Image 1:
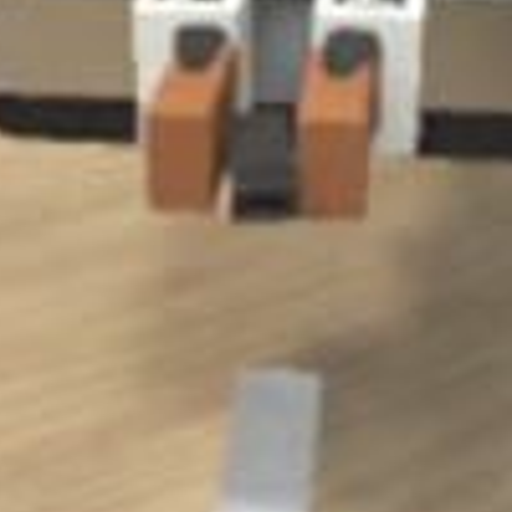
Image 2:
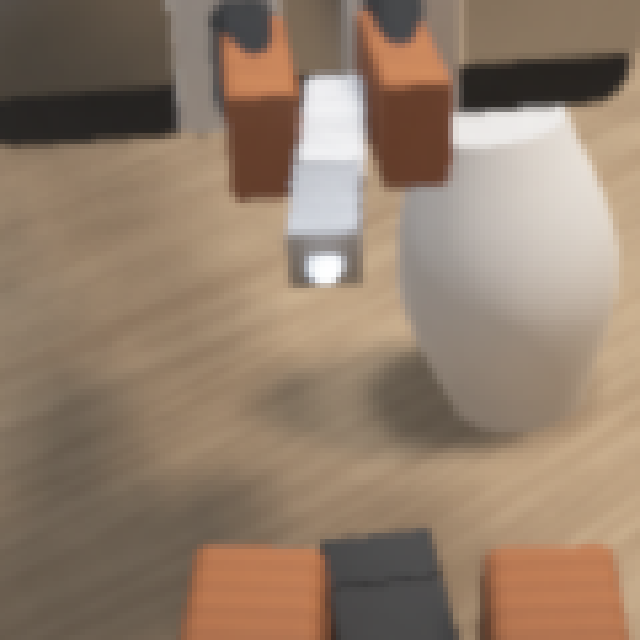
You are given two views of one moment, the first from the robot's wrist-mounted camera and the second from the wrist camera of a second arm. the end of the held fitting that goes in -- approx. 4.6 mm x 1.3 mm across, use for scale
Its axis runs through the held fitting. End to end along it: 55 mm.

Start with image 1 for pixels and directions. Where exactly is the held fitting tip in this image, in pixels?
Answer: (282, 370)

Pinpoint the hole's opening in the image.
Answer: (265, 204)

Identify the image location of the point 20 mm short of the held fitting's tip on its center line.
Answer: (265, 503)

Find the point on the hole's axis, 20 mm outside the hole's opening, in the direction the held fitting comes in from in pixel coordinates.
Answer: (273, 285)

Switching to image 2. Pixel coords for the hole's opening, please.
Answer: (375, 554)

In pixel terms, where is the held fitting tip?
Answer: (323, 283)

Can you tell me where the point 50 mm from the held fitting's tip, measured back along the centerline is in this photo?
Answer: (334, 98)

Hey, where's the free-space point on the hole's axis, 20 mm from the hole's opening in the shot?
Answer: (345, 409)

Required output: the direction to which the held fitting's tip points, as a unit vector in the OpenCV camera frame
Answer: [0.02, 0.40, -0.92]

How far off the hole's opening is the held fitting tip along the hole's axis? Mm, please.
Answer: 39.6 mm

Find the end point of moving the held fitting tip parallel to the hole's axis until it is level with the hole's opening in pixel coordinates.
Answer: (375, 537)

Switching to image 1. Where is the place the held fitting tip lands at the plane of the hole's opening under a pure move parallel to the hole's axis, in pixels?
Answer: (264, 190)

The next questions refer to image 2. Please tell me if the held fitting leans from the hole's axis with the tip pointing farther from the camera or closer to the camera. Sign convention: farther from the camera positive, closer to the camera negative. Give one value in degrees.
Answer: -2

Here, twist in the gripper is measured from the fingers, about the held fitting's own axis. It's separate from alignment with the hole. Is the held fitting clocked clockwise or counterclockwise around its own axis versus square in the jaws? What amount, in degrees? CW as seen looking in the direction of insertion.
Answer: Can't tell exactly from this view: somewhere between 26 deg clockwise and 9 deg counterclockwise. I'd look again from closer, or from another side.

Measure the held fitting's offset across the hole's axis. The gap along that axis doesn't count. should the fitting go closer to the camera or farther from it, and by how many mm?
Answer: farther from the camera, 2.1 mm

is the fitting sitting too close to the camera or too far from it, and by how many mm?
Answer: too close to the camera, 2.1 mm

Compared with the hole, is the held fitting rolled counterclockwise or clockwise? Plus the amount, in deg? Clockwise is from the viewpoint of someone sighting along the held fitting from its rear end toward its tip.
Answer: Unclear from this view: somewhere between 23 deg clockwise and 11 deg counterclockwise. A closer look or another angle would help.

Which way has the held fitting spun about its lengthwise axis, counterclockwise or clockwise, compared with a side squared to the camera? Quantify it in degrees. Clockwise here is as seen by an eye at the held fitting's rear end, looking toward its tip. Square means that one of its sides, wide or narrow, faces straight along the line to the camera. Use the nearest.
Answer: Unclear from this view: somewhere between 21 deg clockwise and 13 deg counterclockwise. I'd look again from closer, or from another side.

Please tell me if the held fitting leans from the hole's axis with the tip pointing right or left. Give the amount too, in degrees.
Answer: Left, 8 deg

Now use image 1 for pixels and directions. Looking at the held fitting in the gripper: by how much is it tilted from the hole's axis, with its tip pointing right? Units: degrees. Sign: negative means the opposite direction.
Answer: 8

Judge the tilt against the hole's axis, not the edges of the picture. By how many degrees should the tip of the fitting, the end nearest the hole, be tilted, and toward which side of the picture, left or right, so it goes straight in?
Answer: 8° to the left
